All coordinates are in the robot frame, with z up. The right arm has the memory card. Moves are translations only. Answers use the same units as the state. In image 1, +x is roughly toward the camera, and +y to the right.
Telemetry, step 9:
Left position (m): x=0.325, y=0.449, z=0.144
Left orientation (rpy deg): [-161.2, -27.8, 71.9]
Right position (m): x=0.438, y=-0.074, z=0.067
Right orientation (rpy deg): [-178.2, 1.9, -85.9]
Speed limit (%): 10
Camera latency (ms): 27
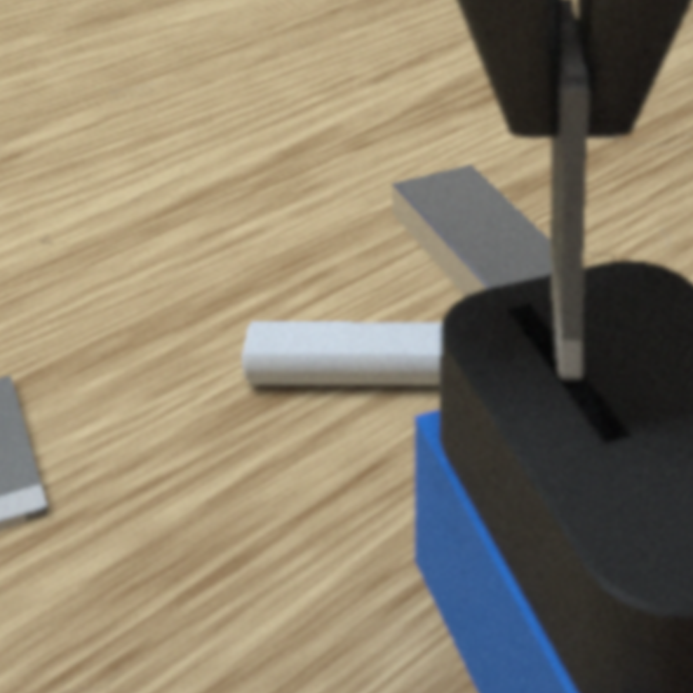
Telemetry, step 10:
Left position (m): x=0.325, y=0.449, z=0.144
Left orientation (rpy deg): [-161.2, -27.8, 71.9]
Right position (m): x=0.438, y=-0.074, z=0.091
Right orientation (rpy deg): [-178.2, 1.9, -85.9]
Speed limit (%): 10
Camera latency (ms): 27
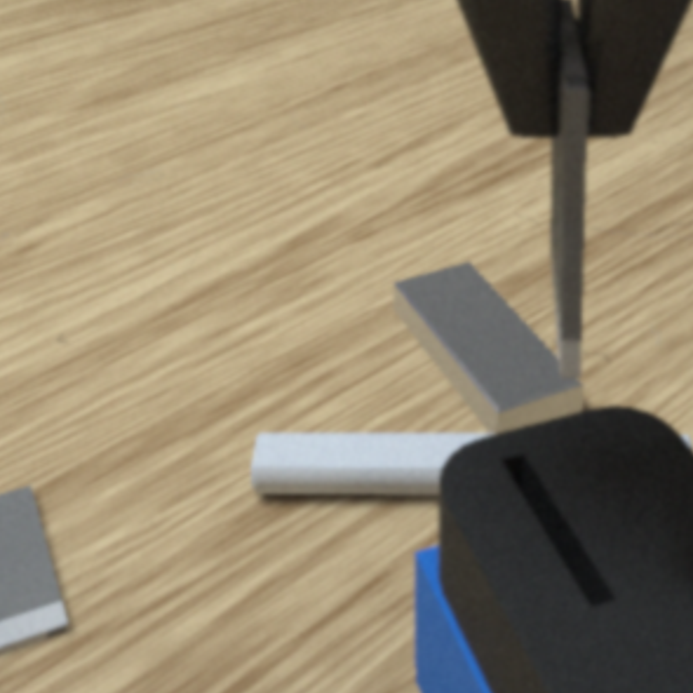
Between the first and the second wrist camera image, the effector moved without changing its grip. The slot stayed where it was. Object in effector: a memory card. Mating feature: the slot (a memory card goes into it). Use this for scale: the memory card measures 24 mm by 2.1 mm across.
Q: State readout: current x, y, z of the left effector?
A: x=0.325, y=0.449, z=0.144
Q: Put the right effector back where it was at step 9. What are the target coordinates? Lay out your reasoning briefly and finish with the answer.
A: Now at x=0.438, y=-0.074, z=0.091
Move by x=0.000, y=0.000, z=-0.024
x: 0.438 + 0.000 = 0.438
y: -0.074 + 0.000 = -0.074
z: 0.091 - 0.024 = 0.067
Final answer: x=0.438, y=-0.074, z=0.067
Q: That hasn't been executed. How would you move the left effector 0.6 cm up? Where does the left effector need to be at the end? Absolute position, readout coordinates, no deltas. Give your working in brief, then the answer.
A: Now at x=0.325, y=0.449, z=0.144
Move by x=0.000, y=0.000, z=0.006
x: 0.325 + 0.000 = 0.325
y: 0.449 + 0.000 = 0.449
z: 0.144 + 0.006 = 0.150
Final answer: x=0.325, y=0.449, z=0.150
